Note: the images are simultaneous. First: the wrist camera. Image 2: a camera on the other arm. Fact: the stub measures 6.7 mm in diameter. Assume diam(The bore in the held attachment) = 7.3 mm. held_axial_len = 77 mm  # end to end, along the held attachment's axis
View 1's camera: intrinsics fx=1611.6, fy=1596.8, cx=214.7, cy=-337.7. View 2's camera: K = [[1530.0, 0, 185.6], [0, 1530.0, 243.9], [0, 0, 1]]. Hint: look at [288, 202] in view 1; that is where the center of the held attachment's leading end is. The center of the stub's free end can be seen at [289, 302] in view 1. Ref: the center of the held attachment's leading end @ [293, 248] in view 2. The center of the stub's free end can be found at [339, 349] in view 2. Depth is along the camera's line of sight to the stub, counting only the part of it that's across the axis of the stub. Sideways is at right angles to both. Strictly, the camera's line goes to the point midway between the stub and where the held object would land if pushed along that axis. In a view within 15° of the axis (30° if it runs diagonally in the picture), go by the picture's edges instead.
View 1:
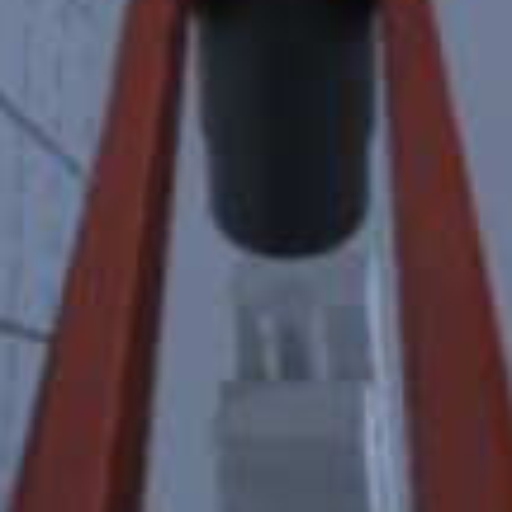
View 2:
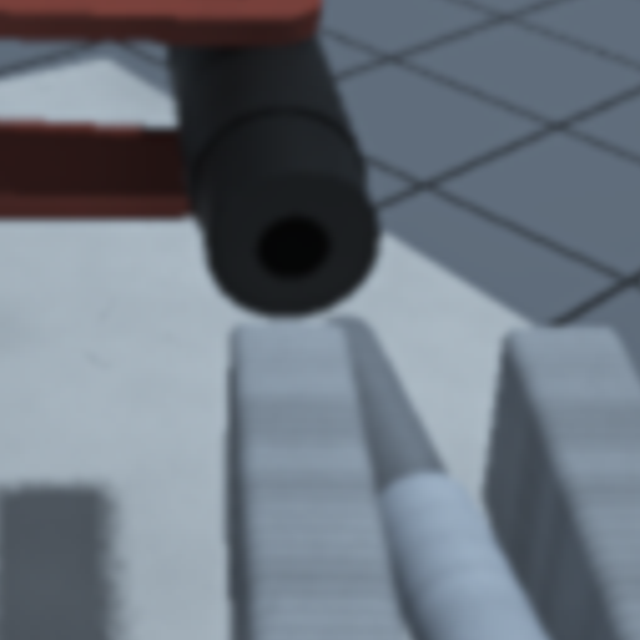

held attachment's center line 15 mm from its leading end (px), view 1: [286, 89]
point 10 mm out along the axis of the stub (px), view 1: [280, 239]
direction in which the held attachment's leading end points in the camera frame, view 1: [0.03, 0.91, 0.41]
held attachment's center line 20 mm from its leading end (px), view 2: [267, 148]
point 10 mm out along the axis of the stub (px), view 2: [313, 292]
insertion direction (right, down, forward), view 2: [0.15, 0.46, -0.88]
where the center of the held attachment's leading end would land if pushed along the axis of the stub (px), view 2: [334, 335]
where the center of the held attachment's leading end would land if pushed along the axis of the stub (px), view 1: [302, 306]
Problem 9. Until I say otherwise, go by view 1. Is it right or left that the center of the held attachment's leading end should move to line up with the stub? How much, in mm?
1 mm left
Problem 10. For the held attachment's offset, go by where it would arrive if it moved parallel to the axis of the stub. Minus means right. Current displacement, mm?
-1 mm
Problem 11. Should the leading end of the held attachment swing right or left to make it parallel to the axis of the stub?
right
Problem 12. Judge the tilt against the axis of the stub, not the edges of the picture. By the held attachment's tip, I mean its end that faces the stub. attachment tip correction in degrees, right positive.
5
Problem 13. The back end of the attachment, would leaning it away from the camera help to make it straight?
No
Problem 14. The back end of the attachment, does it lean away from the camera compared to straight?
Yes
